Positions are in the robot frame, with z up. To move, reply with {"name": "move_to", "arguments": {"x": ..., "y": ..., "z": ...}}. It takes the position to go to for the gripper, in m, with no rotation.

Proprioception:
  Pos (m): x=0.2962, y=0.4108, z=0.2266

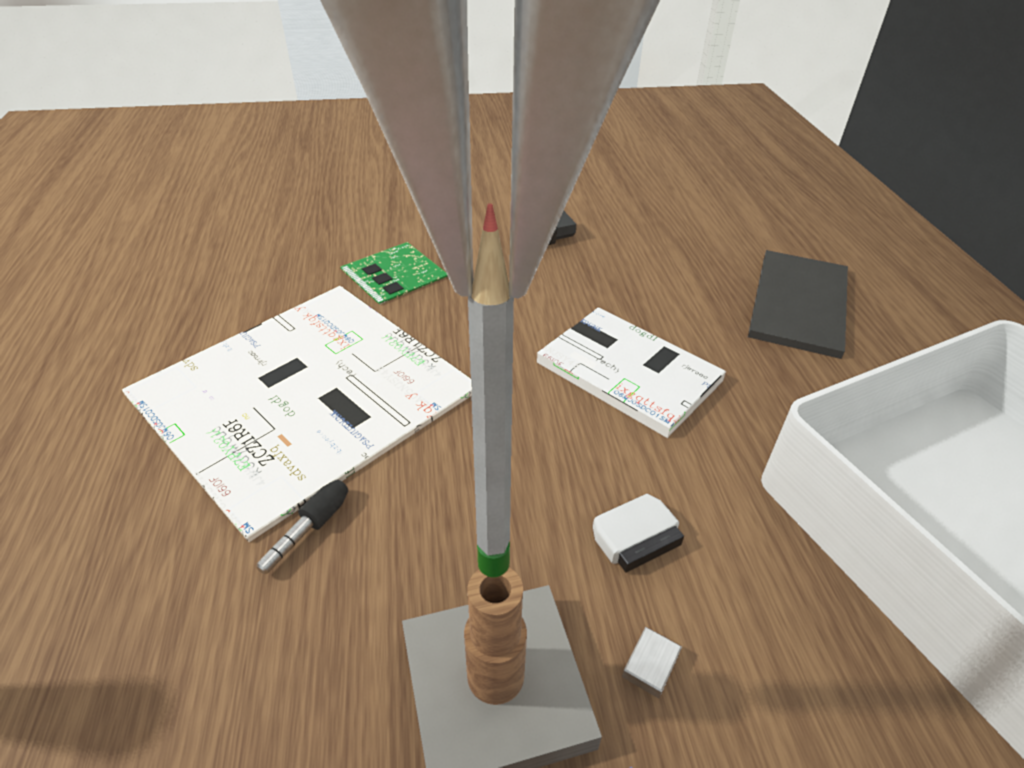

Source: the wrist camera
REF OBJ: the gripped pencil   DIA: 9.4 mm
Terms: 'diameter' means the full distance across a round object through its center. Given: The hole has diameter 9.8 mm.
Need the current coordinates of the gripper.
x=0.2962, y=0.4108, z=0.2266

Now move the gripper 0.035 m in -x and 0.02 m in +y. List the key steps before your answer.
Now at x=0.2962, y=0.4108, z=0.2266
Move by x=-0.0350, y=0.0200, z=0.0000
x: 0.2962 - 0.0350 = 0.2612
y: 0.4108 + 0.0200 = 0.4308
z: 0.2266 + 0.0000 = 0.2266
Answer: {"name": "move_to", "arguments": {"x": 0.2612, "y": 0.4308, "z": 0.2266}}

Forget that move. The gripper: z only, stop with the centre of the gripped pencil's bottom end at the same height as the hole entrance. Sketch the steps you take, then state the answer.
Now at x=0.2962, y=0.4108, z=0.2266
Move by x=0.0000, y=0.0000, z=-0.0122
x: 0.2962 + 0.0000 = 0.2962
y: 0.4108 + 0.0000 = 0.4108
z: 0.2266 - 0.0122 = 0.2144
Answer: {"name": "move_to", "arguments": {"x": 0.2962, "y": 0.4108, "z": 0.2144}}
